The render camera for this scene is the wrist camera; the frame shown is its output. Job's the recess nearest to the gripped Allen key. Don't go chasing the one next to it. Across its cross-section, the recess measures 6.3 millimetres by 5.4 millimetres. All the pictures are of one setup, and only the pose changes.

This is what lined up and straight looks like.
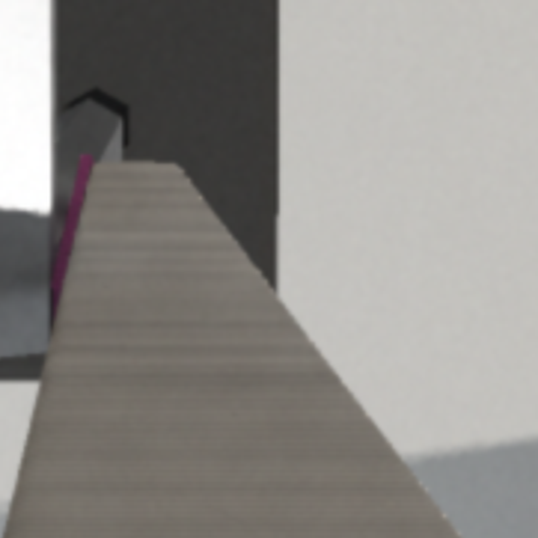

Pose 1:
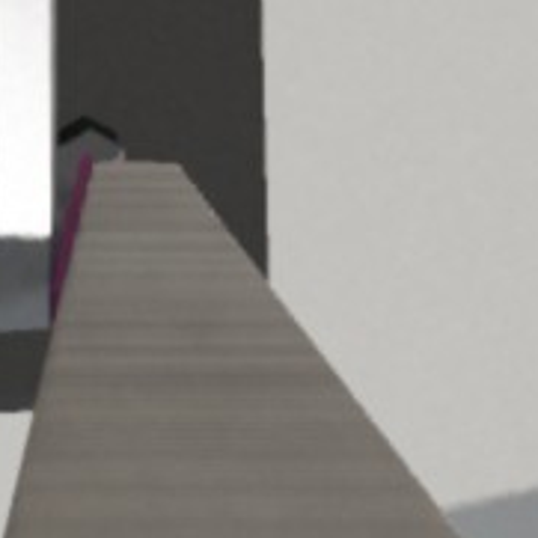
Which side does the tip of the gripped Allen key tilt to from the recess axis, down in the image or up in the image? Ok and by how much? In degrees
0 deg

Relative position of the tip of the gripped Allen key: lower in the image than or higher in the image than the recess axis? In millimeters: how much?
lower, 0.5 mm

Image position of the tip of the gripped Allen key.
[90, 167]

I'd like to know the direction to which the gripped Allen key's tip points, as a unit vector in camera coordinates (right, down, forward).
[0.00, -0.01, 1.00]

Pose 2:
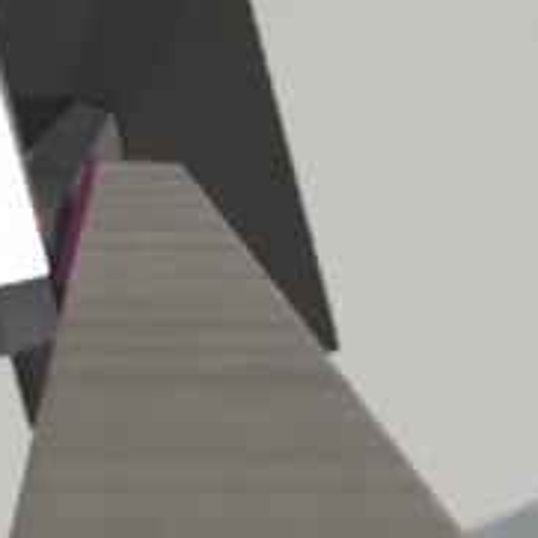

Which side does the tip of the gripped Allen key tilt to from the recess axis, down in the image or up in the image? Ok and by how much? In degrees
0 deg

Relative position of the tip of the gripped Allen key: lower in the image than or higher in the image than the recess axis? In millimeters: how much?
0.0 mm

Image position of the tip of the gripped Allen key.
[85, 137]

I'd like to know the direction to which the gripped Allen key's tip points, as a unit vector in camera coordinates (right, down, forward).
[-0.01, -0.07, 1.00]

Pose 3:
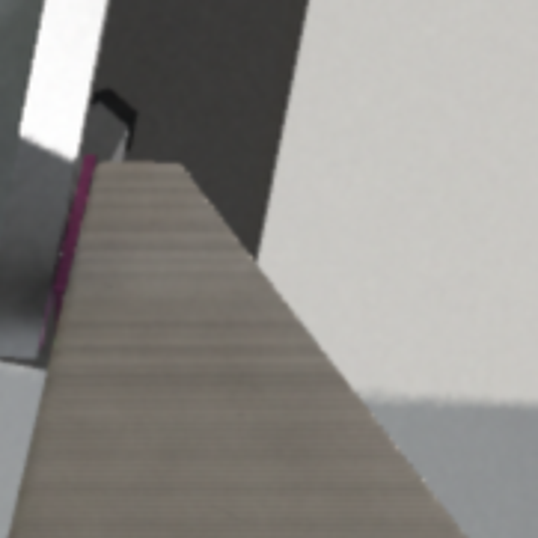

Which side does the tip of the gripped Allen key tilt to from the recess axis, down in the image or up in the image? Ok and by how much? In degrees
0 deg

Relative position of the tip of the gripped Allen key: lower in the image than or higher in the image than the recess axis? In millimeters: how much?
0.0 mm

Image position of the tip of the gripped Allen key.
[92, 139]

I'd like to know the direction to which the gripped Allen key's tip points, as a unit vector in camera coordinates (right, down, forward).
[0.00, -0.06, 1.00]

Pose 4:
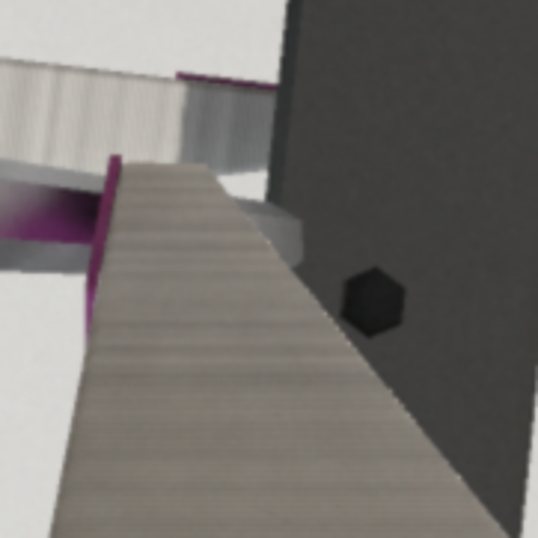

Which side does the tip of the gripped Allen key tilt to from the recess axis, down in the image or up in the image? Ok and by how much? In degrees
down, 4 deg

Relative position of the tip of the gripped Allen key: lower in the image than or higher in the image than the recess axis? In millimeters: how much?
higher, 6.1 mm

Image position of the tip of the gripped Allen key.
[270, 241]

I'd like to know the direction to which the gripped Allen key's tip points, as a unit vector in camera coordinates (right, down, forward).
[0.28, 0.12, 0.95]

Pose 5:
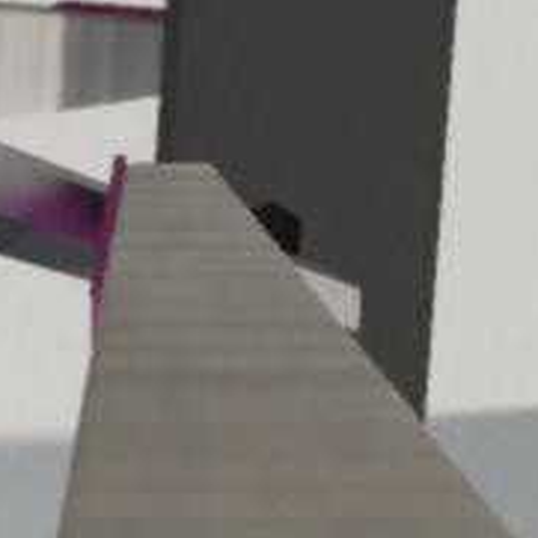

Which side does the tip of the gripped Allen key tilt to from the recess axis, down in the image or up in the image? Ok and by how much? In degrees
down, 17 deg

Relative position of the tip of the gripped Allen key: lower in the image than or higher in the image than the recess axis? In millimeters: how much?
lower, 1.6 mm

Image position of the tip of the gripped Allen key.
[328, 310]

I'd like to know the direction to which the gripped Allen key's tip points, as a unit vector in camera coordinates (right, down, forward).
[0.39, 0.23, 0.89]

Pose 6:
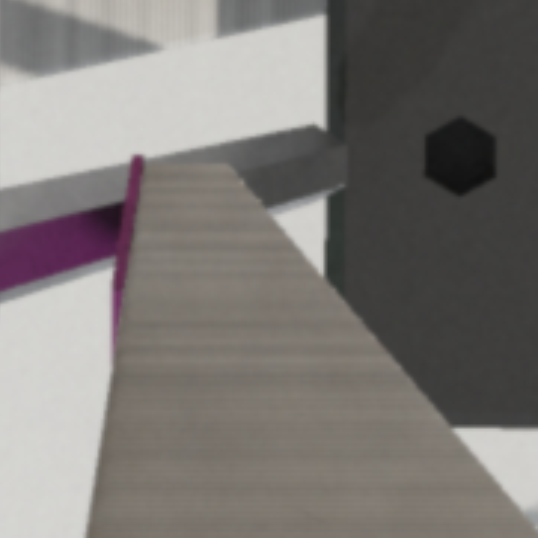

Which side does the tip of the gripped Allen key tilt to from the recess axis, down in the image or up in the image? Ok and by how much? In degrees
down, 2 deg

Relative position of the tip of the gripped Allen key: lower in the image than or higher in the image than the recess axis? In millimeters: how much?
lower, 0.3 mm

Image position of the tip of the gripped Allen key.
[315, 162]

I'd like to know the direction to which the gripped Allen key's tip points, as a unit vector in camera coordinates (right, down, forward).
[0.33, -0.03, 0.94]
